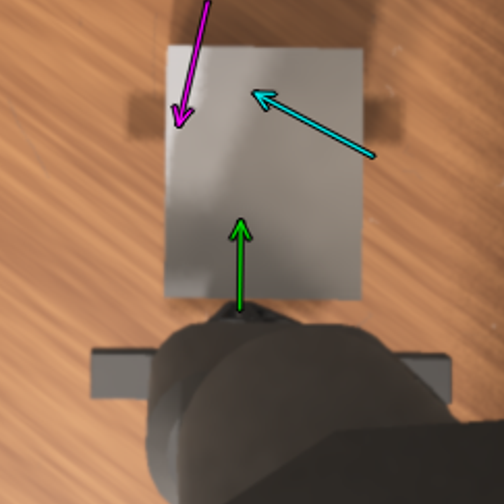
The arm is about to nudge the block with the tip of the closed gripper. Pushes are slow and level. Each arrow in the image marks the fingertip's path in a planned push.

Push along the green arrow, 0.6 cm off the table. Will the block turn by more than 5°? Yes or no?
No
